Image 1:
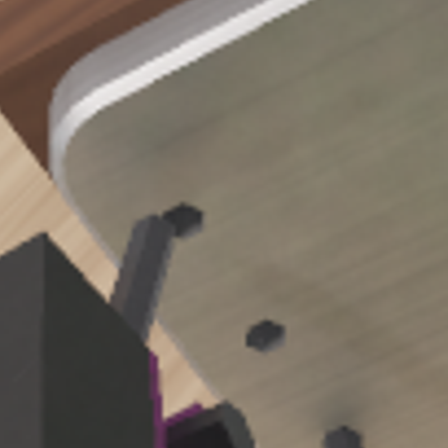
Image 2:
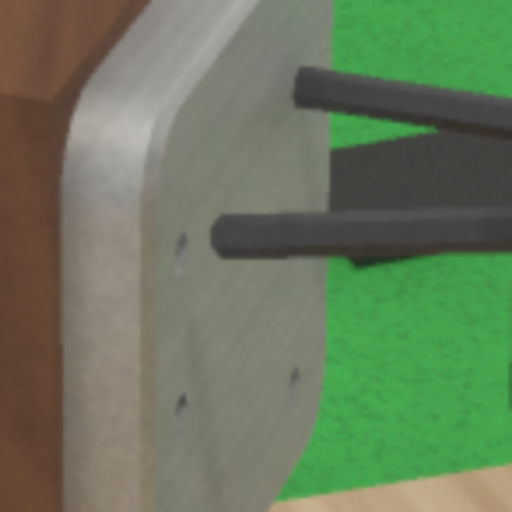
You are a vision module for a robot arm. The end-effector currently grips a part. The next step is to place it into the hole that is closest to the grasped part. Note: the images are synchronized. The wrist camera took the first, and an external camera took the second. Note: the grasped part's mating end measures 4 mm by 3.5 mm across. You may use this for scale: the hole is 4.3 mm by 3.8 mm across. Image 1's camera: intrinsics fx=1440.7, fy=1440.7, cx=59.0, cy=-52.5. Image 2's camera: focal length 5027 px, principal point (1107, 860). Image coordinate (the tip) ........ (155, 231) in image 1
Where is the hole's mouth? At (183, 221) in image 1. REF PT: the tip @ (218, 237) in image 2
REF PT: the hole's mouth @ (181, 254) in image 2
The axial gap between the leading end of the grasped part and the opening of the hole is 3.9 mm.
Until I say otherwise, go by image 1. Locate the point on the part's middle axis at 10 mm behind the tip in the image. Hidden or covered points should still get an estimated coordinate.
(137, 290)

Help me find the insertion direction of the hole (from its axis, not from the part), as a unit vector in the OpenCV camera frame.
[0.00, -0.45, 0.89]

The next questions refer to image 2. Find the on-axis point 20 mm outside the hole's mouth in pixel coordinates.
(399, 289)

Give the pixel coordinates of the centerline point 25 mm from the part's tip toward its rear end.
(480, 230)

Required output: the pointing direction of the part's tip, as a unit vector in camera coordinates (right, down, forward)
[-0.96, -0.01, 0.27]

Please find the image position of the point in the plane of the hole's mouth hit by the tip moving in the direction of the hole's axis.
(176, 230)

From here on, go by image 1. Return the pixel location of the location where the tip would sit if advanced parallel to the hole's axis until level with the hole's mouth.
(152, 205)

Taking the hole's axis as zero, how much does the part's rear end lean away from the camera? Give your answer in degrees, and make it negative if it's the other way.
-10

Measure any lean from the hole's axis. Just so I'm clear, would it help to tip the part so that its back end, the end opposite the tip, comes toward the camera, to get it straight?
No

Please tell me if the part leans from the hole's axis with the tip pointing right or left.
Right

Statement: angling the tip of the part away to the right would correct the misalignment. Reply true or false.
false

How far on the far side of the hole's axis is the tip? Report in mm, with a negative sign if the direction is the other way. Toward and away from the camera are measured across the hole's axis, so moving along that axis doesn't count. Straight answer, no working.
-2.2

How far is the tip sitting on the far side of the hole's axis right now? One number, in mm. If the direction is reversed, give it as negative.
-2.2

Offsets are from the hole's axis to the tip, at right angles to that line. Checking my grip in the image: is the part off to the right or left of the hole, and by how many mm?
Left, 2.7 mm

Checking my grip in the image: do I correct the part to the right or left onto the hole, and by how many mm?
Right, 2.7 mm

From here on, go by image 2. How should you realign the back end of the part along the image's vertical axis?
Tilt it down
